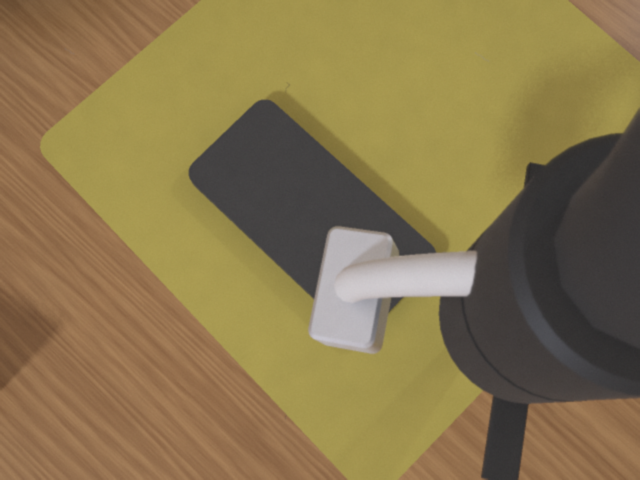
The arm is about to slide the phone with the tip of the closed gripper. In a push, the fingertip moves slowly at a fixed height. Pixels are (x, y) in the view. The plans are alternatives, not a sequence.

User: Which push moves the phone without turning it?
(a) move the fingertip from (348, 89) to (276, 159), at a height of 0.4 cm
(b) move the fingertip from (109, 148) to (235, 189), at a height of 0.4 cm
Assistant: (b)

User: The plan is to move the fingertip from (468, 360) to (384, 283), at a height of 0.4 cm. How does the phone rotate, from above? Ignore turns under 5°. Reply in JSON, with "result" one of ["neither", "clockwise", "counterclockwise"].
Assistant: {"result": "neither"}

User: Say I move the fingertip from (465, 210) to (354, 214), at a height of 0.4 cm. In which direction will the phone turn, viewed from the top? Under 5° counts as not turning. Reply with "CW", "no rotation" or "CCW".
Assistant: CW

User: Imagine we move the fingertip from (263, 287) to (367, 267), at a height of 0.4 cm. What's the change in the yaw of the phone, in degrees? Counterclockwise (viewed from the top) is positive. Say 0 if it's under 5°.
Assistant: 27

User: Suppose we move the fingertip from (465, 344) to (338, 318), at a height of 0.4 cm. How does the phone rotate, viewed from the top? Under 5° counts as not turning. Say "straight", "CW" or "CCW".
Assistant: CW

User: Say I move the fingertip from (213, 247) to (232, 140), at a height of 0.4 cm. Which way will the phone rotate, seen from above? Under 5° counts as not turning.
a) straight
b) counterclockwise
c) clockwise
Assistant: c

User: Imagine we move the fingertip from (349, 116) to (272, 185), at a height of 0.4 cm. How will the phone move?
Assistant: It slides, and turns counterclockwise by about 25° (seen from above).

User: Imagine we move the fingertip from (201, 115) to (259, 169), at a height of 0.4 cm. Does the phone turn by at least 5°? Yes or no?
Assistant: No

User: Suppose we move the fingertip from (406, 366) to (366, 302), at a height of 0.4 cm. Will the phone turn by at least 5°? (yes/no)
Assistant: no

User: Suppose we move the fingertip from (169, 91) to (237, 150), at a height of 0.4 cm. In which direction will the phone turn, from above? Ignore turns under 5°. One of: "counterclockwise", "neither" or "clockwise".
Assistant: neither

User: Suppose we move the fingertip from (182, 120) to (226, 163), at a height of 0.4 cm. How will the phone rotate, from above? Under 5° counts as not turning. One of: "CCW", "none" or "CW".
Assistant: none

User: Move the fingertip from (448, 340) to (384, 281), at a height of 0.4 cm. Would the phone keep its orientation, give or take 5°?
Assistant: Yes
